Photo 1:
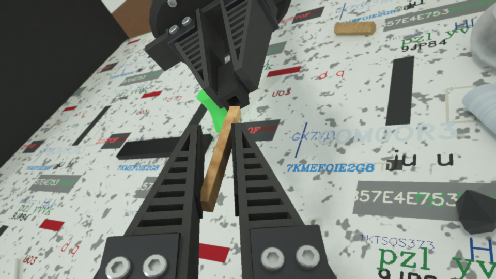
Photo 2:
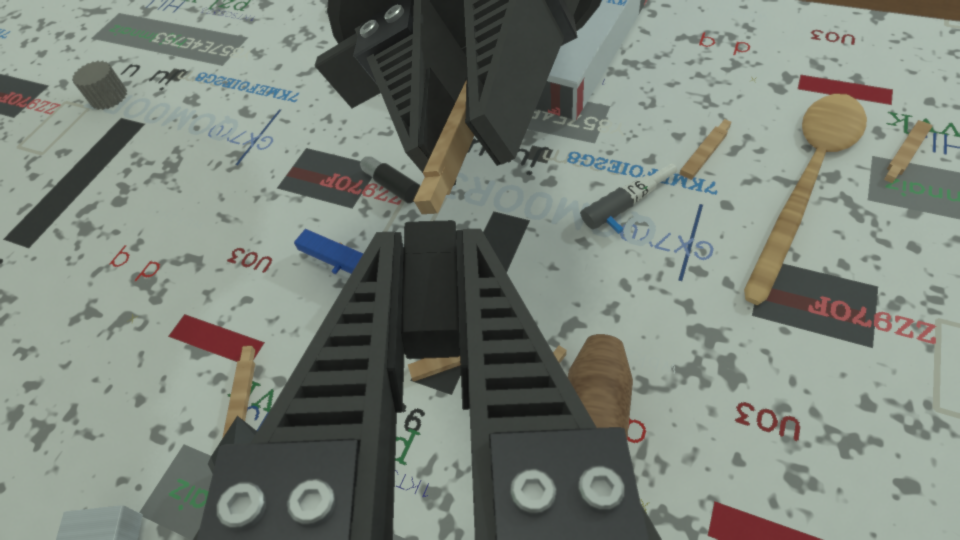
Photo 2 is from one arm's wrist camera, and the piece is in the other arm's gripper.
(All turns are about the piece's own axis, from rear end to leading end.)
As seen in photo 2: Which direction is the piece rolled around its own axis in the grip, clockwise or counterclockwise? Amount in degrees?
Clockwise, 10°
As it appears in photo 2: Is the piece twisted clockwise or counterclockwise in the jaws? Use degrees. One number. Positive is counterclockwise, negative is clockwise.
-10
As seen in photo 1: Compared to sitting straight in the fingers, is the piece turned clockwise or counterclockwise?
Counterclockwise
